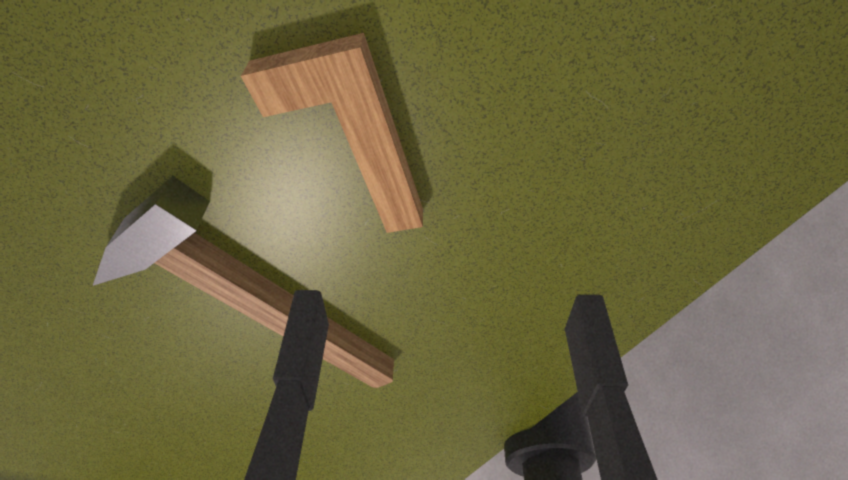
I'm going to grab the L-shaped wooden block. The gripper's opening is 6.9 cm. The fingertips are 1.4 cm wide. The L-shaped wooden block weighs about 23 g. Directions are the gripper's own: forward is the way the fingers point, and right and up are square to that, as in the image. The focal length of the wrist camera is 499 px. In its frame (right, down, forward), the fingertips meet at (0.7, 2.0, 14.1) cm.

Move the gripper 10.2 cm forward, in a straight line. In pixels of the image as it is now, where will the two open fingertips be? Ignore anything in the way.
(363, 113) and (525, 115)

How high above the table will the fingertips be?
2.4 cm

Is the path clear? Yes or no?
Yes

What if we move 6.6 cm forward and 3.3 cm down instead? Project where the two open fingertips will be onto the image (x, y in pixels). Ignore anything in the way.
(361, 228) and (524, 231)

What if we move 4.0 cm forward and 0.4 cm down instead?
(345, 221) and (545, 223)
